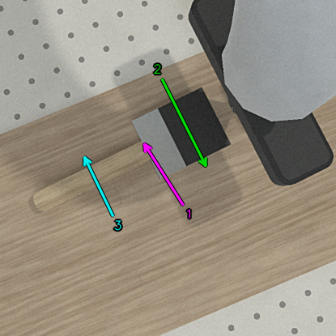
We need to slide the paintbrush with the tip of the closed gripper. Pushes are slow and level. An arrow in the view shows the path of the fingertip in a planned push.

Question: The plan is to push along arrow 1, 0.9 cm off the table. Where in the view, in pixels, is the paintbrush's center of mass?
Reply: (148, 149)

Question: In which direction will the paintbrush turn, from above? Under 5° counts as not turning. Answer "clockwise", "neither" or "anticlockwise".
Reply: neither
